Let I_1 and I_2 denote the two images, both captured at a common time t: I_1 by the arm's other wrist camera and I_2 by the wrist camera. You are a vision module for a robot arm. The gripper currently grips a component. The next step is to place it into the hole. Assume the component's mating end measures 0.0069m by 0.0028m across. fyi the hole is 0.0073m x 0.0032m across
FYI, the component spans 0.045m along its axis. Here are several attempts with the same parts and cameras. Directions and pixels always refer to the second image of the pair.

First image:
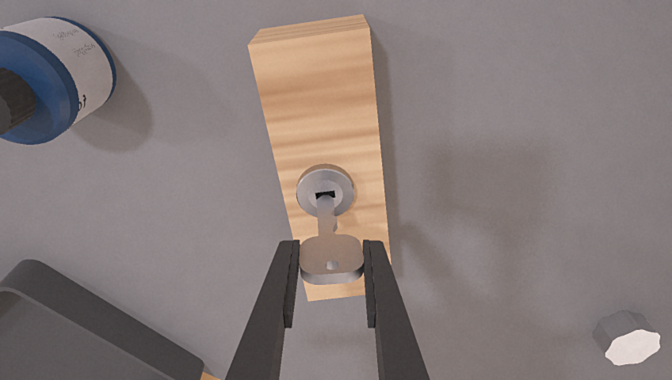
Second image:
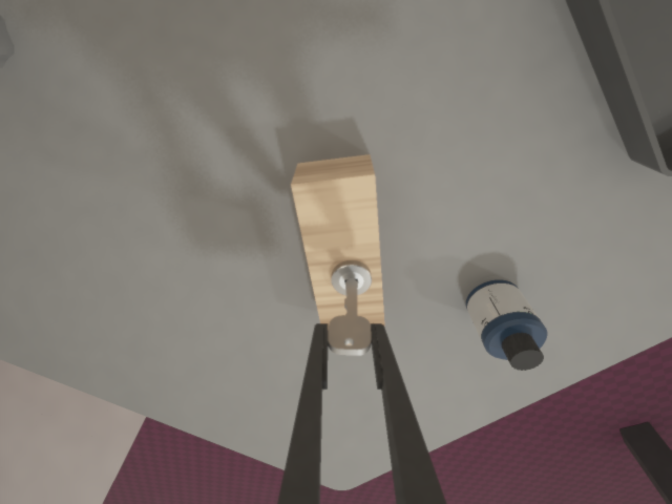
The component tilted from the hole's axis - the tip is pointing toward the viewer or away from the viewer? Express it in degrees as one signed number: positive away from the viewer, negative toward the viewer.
-1.7
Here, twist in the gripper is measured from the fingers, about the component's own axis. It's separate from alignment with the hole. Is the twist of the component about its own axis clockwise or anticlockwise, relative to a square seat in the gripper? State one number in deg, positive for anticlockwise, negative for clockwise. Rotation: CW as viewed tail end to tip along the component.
+1.9
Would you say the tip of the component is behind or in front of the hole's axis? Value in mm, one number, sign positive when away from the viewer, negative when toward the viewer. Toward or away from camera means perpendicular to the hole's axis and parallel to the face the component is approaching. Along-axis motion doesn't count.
-1.2
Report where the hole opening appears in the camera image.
(351, 281)
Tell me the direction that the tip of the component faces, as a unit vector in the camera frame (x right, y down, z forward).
[0.07, -0.56, 0.83]
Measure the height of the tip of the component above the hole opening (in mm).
0.2 mm

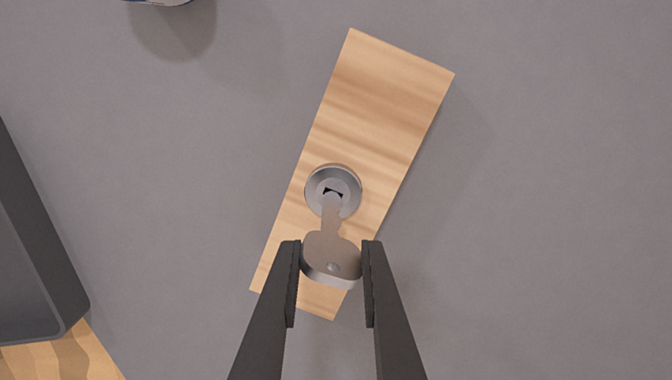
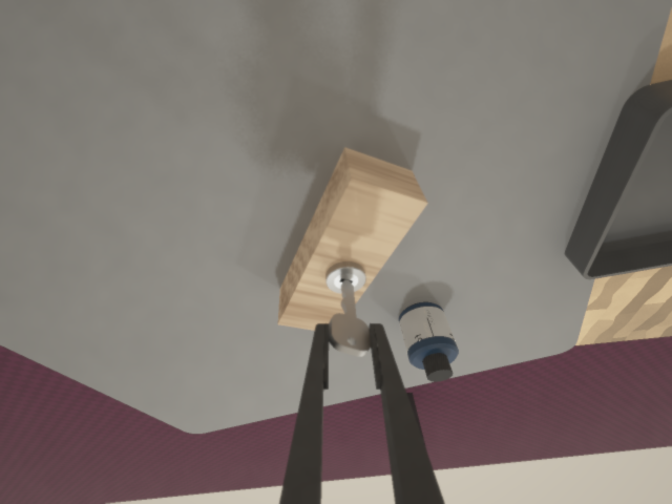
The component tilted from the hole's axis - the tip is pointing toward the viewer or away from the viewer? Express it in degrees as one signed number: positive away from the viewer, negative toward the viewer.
+10.7
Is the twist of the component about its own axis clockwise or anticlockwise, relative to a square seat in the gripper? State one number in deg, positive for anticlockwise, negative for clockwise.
-22.1
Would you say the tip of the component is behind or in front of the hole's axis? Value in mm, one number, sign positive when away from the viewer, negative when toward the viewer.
-0.1
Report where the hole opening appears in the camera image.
(346, 281)
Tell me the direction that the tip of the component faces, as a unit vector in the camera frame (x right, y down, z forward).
[0.00, -0.52, 0.85]
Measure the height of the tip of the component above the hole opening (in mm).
0.5 mm

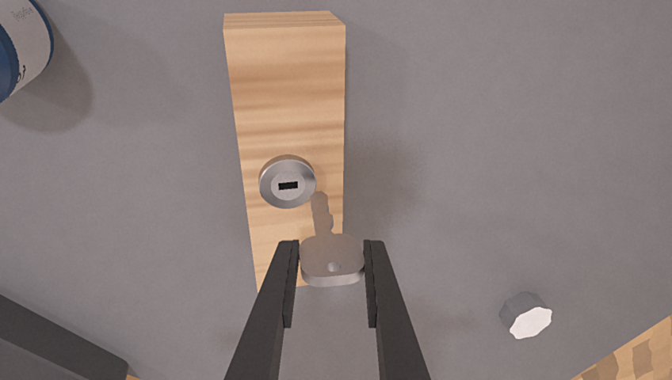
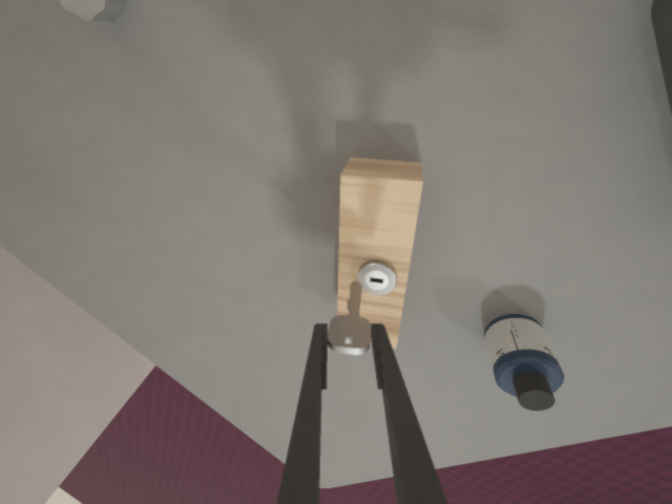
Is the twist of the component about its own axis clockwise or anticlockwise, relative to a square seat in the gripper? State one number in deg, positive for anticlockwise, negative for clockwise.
-0.1
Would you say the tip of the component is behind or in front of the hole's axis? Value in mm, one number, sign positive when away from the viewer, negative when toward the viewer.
-0.3
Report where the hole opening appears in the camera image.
(376, 280)
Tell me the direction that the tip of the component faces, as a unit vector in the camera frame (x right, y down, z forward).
[0.14, -0.50, 0.85]
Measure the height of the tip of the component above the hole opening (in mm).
6.2 mm

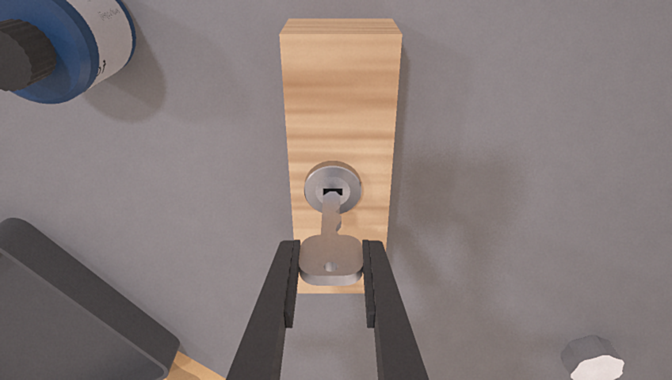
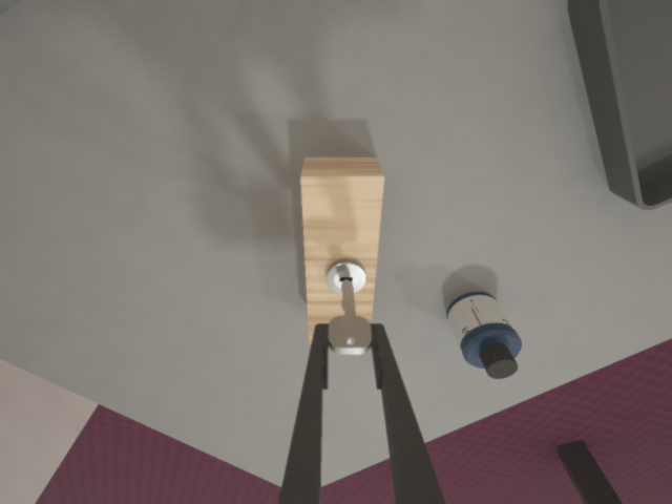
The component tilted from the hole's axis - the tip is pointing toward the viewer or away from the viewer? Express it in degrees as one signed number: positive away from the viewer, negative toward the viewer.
0.0
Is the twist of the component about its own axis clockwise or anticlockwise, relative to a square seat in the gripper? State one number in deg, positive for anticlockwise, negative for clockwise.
0.0
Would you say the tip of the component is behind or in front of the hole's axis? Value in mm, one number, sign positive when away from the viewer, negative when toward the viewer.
0.0
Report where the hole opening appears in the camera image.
(346, 279)
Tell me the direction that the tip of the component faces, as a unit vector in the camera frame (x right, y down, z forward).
[0.00, -0.52, 0.85]
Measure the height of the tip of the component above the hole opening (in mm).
2.0 mm

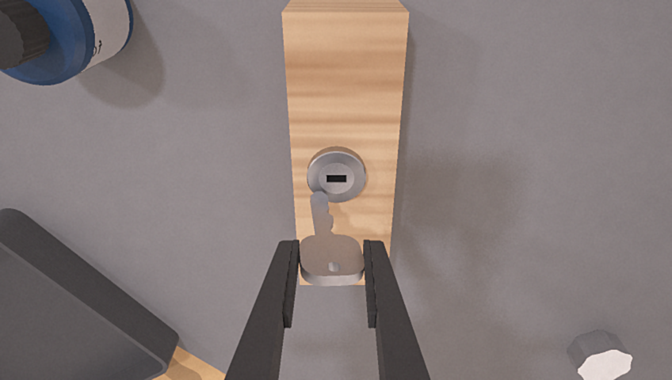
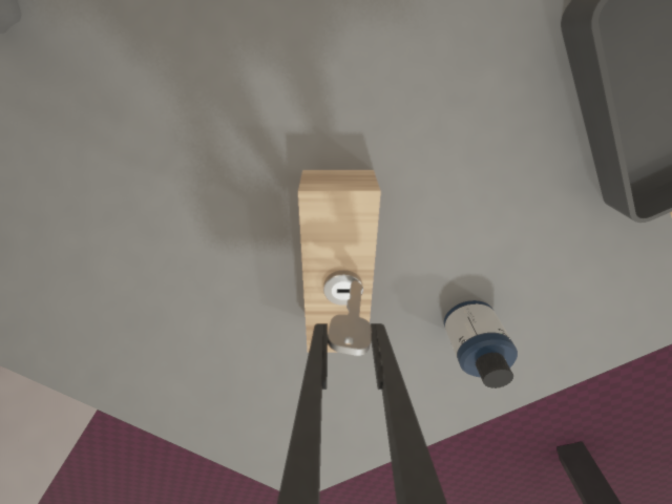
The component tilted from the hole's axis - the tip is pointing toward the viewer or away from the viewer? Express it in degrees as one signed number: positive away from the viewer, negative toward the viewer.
+1.3
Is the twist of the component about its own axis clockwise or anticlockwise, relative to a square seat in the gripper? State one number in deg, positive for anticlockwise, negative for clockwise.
-5.4
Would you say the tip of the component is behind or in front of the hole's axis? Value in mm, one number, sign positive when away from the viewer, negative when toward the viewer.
-5.7
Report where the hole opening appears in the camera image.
(343, 290)
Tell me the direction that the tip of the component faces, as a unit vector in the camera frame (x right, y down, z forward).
[0.14, -0.51, 0.85]
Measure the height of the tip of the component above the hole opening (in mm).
0.7 mm
